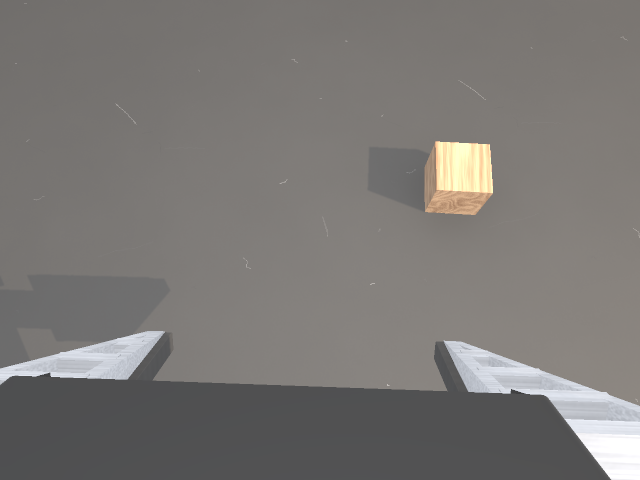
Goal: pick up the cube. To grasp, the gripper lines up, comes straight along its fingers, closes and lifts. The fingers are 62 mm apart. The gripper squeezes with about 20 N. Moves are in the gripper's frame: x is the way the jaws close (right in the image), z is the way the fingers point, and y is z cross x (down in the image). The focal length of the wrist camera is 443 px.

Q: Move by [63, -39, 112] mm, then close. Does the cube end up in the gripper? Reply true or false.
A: true

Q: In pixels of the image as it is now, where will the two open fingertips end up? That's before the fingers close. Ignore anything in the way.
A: [391, 150] and [527, 154]

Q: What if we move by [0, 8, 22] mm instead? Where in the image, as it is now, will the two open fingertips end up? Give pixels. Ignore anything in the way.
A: [201, 329] and [415, 336]

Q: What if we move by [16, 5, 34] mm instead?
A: [262, 305] and [461, 311]

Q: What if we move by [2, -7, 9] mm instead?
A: [189, 300] and [435, 307]
